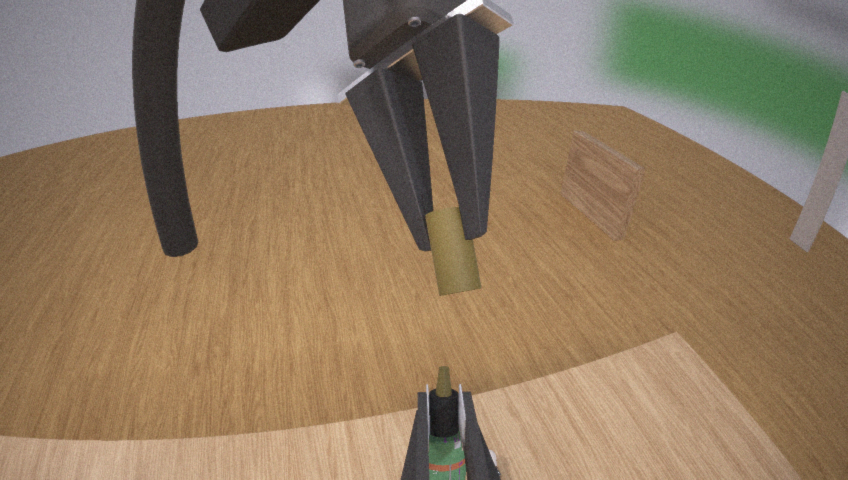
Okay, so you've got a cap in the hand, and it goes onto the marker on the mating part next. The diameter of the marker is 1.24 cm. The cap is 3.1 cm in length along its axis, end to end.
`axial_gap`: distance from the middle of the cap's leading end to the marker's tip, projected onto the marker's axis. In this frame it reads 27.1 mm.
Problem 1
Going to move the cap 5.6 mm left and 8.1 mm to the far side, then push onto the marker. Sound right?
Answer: No. That move goes the wrong way. Tilt the cap's back end 11° right and 11° to the near side, pivoting on its leading end. Shift the cap 5.6 mm left and 8.1 mm to the near side. Then guide it straight on.
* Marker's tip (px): (444, 367)
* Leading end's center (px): (460, 292)
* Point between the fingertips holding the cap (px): (451, 244)
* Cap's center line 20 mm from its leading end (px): (451, 239)
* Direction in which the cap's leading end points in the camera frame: [0.17, 0.98, -0.14]
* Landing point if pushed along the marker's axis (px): (459, 360)
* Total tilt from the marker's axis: 15°
